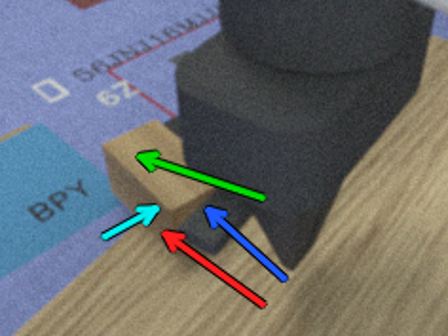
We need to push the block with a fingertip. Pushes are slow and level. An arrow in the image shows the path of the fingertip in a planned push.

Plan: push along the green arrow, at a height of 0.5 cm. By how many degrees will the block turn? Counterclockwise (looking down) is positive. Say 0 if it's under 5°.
20
